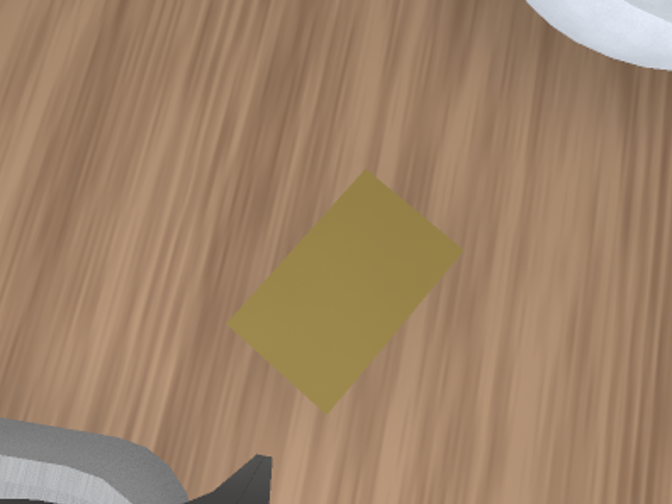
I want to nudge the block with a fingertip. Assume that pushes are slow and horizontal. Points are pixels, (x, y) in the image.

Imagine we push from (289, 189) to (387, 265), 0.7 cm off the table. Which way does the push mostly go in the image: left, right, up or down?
right

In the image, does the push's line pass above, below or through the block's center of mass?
Above it

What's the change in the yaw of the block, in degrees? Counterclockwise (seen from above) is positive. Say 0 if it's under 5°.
-37
